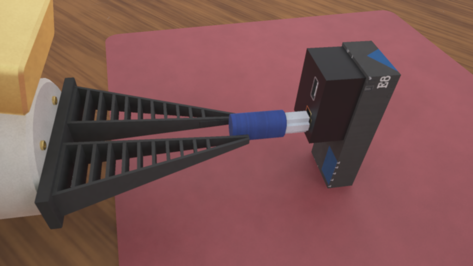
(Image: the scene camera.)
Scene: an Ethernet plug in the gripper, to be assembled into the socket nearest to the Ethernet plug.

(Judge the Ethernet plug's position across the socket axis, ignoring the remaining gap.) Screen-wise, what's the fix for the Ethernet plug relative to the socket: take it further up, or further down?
Take it further up on the screen.
